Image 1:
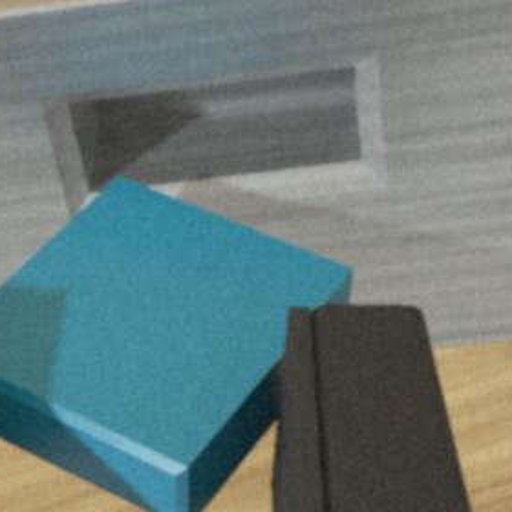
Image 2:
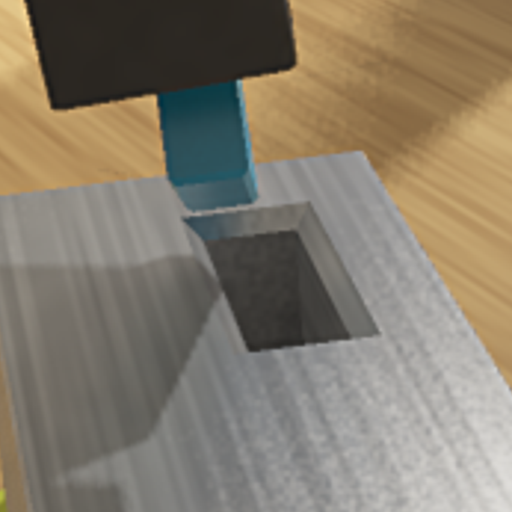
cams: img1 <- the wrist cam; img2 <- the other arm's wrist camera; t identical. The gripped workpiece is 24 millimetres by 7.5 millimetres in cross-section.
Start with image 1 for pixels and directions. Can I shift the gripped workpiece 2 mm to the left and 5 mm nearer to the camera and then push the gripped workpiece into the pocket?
Not yet. Tilt the gripped workpiece's back end 31° to the right and 5° nearer to the camera, pivoting on its leading end. Turn it 10° anticlockwise, as seen from its back end. Then make that move, and guide it straight in.
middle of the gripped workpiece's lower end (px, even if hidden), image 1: (235, 248)
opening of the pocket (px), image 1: (216, 143)
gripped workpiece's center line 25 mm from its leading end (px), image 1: (73, 423)
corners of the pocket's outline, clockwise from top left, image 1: (65, 115), (356, 77), (364, 171), (87, 204)
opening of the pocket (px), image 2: (274, 272)
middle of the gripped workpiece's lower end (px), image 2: (216, 195)
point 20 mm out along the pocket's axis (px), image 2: (262, 82)
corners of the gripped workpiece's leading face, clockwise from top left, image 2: (176, 186), (243, 177), (252, 204), (192, 212)
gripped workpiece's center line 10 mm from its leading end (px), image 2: (202, 93)
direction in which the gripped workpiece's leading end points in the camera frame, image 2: [0.12, 0.97, -0.20]
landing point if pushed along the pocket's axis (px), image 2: (222, 284)
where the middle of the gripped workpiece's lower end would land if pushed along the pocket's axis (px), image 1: (235, 190)
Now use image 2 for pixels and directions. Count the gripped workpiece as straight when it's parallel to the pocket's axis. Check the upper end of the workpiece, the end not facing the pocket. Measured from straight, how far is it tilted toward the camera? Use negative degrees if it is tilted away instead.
-31°
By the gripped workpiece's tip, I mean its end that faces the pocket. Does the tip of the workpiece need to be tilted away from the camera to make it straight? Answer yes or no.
yes
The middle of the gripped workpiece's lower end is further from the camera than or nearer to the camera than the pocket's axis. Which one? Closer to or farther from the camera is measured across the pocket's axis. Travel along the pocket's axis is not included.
nearer
